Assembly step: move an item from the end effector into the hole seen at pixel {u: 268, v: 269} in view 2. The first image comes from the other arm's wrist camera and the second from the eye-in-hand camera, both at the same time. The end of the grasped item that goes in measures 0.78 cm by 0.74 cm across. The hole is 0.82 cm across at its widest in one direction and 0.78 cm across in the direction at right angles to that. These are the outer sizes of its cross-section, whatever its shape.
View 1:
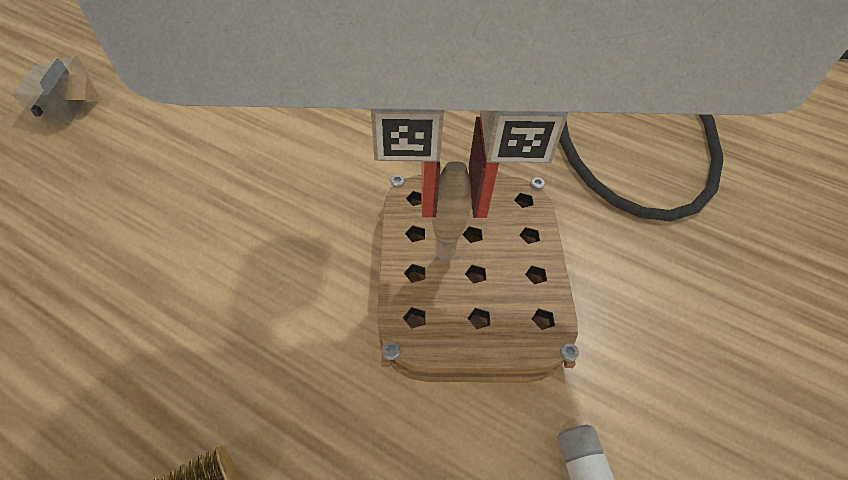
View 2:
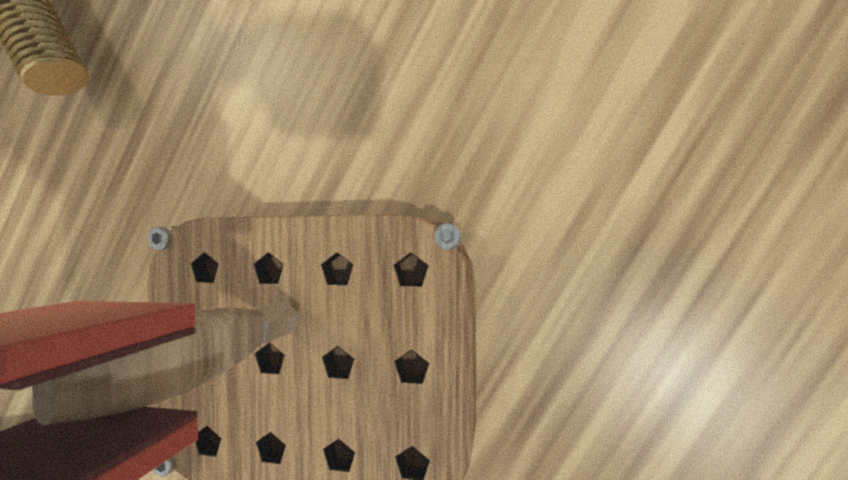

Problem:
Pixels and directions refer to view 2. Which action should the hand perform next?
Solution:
Tilt the item's rear end 3° to the near side, pivoting on its tip. Shift the item 13 mm toward the top of the picture and 4 mm to the far side. Then push it straight in.
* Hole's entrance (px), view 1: (415, 273)
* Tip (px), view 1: (445, 253)
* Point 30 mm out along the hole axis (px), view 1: (417, 225)
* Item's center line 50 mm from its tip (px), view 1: (455, 167)
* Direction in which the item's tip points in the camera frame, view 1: [-0.02, 0.54, 0.84]
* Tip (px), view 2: (285, 317)
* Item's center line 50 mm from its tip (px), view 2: (46, 398)
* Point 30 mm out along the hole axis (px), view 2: (173, 284)
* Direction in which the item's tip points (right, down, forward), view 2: [0.25, -0.01, 0.97]
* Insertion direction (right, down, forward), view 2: [0.19, -0.01, 0.98]
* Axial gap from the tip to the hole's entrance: 4 mm
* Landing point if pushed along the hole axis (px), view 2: (293, 314)
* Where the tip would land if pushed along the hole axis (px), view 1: (444, 258)
